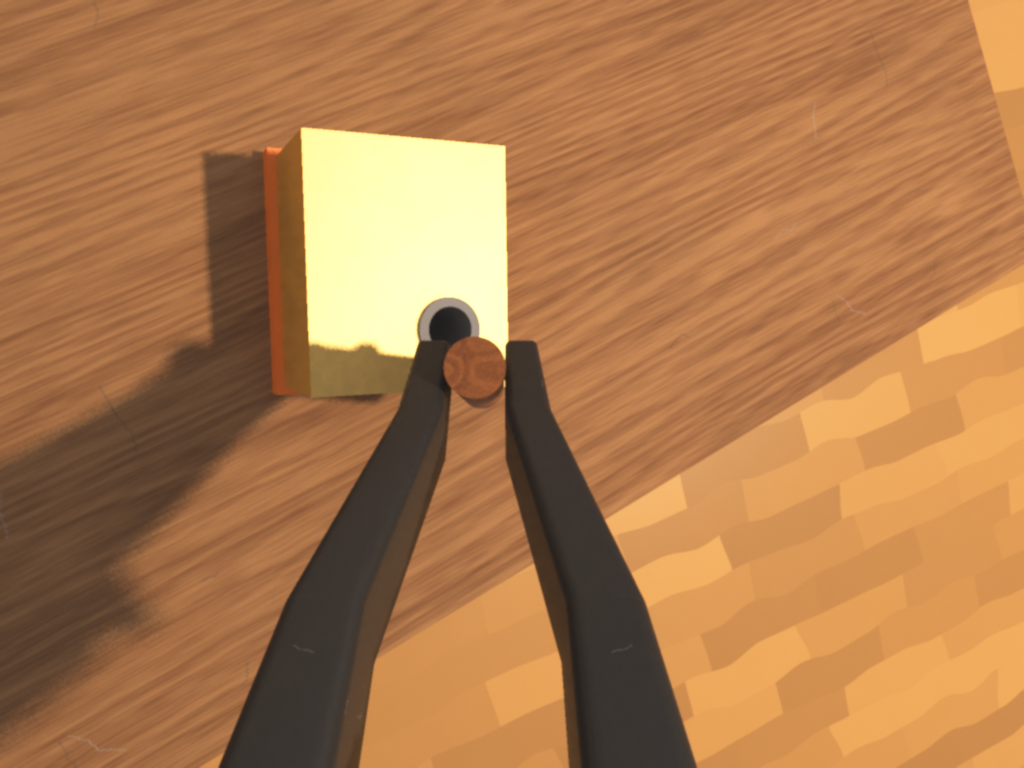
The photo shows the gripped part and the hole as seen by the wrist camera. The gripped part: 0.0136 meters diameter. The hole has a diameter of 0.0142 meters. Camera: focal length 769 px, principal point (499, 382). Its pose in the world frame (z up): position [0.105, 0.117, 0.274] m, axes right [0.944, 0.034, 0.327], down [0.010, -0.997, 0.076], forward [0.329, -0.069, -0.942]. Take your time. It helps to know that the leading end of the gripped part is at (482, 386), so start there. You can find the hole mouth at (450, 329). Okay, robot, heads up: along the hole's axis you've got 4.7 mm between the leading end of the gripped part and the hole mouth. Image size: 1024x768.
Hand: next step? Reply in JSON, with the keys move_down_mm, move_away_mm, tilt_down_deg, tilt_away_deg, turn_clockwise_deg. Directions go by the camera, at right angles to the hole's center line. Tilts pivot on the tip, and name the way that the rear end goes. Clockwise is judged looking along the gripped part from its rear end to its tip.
{"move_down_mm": -16.4, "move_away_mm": -10.5, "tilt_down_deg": 5, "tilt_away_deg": 26, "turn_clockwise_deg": 0}
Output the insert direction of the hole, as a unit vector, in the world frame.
[-0.12, -0.01, -0.99]
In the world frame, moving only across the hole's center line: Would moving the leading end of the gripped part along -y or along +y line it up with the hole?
+y
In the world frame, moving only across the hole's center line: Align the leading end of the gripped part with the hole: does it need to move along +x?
No
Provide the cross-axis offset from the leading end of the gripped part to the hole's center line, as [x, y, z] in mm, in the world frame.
[-9.0, 17.2, 0.9]
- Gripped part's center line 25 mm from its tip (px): (479, 381)
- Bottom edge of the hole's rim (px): (448, 352)
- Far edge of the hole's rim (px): (471, 332)
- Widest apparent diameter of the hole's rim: 46 px
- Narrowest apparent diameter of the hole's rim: 42 px
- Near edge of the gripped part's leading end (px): (460, 385)
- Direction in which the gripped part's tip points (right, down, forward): [0.00, 0.07, 1.00]
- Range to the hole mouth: 23.8 cm
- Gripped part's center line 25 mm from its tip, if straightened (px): (519, 393)
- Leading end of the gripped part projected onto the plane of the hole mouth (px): (475, 385)
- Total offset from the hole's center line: 19.5 mm
